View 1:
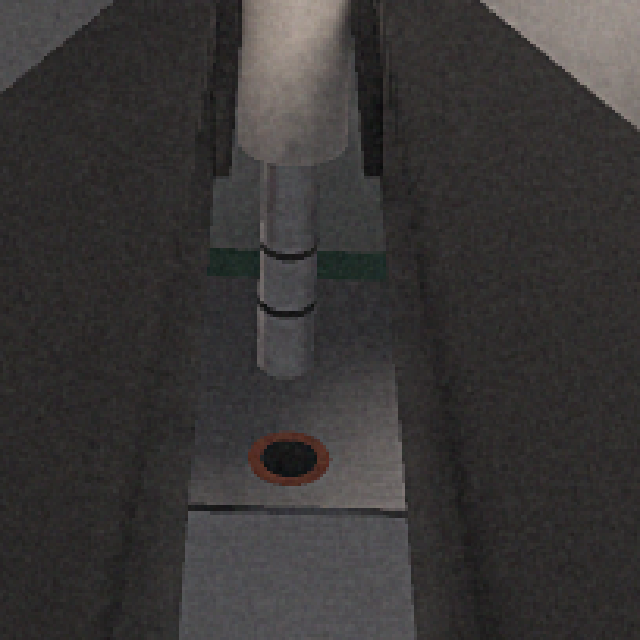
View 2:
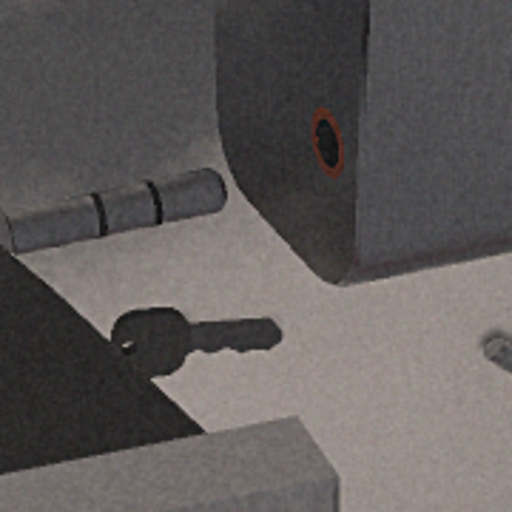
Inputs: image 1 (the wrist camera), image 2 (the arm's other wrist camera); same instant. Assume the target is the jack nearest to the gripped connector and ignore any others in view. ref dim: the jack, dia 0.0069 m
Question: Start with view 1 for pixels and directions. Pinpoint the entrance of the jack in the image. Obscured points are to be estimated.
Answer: (289, 458)
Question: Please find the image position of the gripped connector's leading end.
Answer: (284, 368)
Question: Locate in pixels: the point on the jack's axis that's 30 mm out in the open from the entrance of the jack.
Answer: (297, 246)
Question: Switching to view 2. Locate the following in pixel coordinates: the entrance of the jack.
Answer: (327, 142)
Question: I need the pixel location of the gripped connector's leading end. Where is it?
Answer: (220, 188)
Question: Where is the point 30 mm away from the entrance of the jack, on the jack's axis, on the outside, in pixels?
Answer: (109, 189)
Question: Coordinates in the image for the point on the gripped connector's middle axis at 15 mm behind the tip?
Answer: (110, 212)
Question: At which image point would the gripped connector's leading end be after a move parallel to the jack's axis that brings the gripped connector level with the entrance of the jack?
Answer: (342, 162)
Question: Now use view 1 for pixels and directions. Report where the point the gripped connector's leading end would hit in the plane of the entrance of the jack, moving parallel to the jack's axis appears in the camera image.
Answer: (280, 482)
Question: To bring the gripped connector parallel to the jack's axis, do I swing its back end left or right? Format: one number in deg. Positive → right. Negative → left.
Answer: 0
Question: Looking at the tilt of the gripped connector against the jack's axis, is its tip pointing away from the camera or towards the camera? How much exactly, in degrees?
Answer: 0 degrees
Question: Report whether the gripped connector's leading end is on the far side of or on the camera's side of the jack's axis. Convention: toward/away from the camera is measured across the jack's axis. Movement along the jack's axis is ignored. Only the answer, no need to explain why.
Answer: Camera's side
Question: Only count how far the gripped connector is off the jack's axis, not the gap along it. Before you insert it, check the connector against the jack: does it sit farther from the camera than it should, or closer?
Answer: Closer
